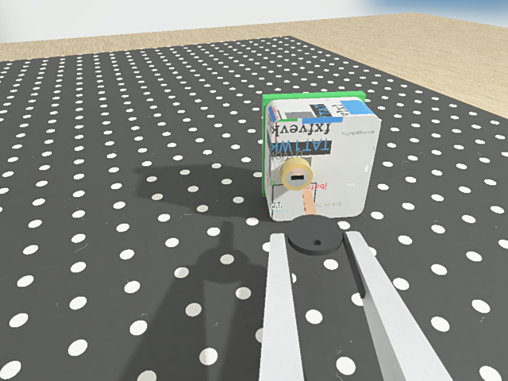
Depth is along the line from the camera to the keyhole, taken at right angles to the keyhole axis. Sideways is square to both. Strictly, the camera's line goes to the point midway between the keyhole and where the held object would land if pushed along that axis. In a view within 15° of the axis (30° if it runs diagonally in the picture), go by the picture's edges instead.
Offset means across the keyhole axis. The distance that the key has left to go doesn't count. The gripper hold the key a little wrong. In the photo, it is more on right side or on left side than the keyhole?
Right side
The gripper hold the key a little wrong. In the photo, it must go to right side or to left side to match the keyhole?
Left side
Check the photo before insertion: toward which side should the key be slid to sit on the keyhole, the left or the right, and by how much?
The left, 1 mm
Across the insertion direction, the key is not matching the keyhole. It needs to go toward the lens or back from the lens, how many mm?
Toward the lens, 5 mm.
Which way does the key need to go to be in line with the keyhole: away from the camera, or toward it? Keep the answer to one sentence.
It needs to go toward the camera.
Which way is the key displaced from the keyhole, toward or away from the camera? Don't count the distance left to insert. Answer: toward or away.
away
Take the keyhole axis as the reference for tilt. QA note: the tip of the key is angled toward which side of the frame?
Right
